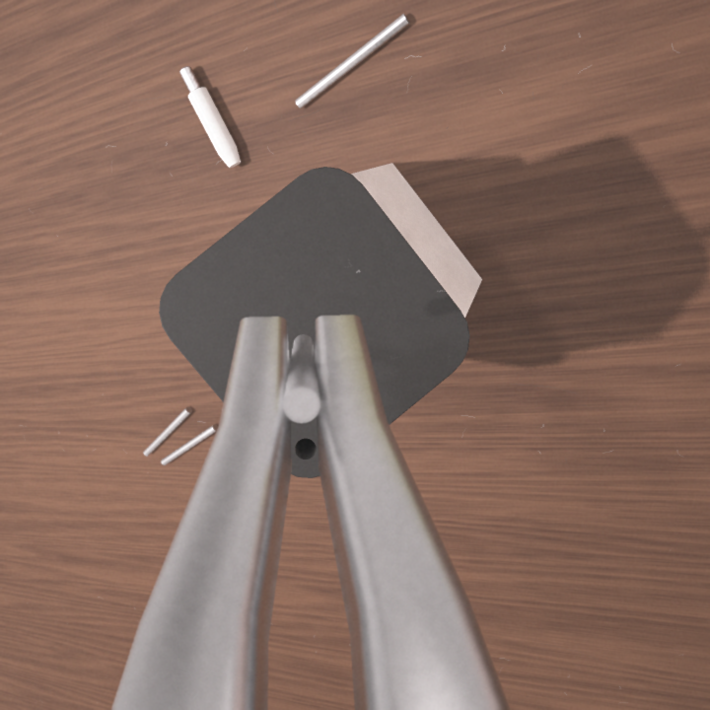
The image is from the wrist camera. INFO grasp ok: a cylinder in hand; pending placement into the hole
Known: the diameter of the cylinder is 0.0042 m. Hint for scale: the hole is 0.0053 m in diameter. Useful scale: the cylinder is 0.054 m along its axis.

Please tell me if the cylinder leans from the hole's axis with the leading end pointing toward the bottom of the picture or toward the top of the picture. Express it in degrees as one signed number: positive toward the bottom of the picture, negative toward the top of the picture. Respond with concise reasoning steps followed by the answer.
Leading end at (303, 344)
50 mm back along its center line: (301, 397)
If it were straight, that would be at (303, 360)
The difference has a component of 37.2 px toward the bottom of the picture
At about 8.2 px/mm, that's 37.2 / 8.2 = 4.5 mm
Its rear end leans asin(4.5 / 50) = 5° that way, so its leading end points toward the top of the picture
Answer: -5
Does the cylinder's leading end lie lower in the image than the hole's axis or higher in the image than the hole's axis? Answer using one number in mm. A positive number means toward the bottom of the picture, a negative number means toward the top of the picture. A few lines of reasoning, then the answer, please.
Leading end at (303, 344), hole at (305, 449)
Gap along the axis ≈ 16.5 mm
Pushed straight in, it lands at (303, 341)
Its miss has a component of 107.5 px toward the top of the picture
Scale that way ≈ 4.03 px/mm
Offset = 107.5 / 4.03 = 26.7 mm
Answer: -26.7
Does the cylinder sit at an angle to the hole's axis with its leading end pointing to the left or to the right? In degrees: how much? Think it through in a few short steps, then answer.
Leading end at (303, 344)
50 mm back along its center line: (301, 397)
If it were straight, that would be at (303, 360)
The difference has a component of 1.4 px to the left
At about 8.26 px/mm, that's 1.4 / 8.26 = 0.2 mm
Its rear end leans asin(0.2 / 50) = 0° that way
Answer: 0°
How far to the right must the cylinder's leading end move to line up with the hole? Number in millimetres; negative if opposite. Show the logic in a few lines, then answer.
Leading end at (303, 344), hole at (305, 449)
Gap along the axis ≈ 16.5 mm
Pushed straight in, it lands at (303, 341)
Its miss has a component of 1.7 px to the left
Scale that way ≈ 4.06 px/mm
Offset = 1.7 / 4.06 = 0.4 mm
Answer: 0.4
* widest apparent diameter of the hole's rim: 22 px
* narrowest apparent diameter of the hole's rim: 21 px
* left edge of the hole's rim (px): (294, 449)
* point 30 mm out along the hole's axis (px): (306, 486)
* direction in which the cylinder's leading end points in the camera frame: [-0.08, -0.14, 0.99]
